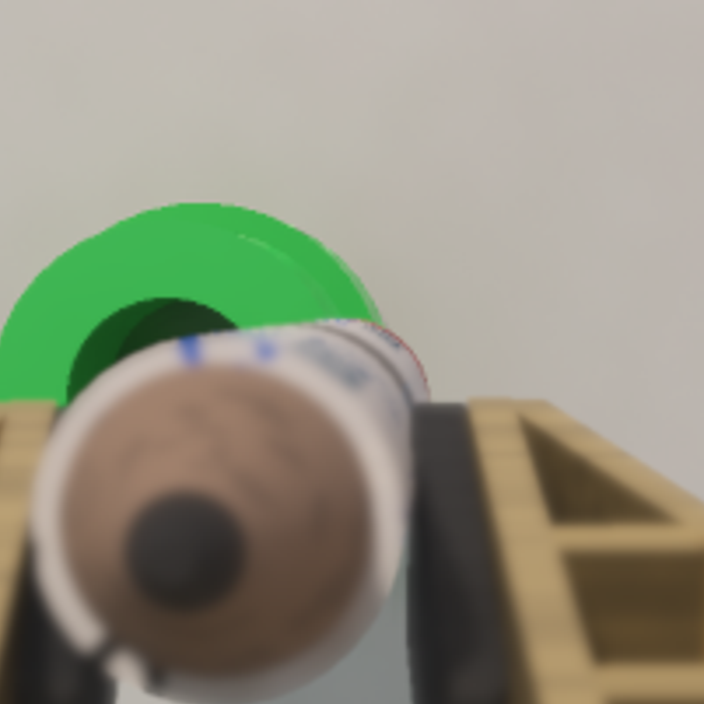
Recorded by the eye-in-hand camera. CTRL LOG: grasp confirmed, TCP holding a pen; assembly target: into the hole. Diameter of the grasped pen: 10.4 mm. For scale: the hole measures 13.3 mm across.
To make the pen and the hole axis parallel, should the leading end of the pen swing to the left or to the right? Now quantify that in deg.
0 degrees
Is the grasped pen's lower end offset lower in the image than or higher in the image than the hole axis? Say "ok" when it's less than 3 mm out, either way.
ok
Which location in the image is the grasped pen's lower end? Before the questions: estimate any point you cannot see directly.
[346, 401]
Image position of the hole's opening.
[167, 398]
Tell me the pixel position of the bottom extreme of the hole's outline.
[167, 499]
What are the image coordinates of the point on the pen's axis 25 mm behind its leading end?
[329, 417]
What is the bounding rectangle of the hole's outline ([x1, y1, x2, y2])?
[66, 298, 267, 499]
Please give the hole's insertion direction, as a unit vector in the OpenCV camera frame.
[0.04, -0.04, 1.00]
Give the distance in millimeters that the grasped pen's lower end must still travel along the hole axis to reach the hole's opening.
Can't tell exactly from nearly end-on: roughly 1 to 21 mm. A side view would settle it.
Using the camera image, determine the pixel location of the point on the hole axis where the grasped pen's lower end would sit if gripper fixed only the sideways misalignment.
[150, 404]
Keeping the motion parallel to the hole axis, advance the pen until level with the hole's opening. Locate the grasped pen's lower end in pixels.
[352, 396]
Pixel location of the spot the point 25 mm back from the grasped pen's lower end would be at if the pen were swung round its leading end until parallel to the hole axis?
[329, 417]
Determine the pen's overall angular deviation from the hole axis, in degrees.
0 degrees
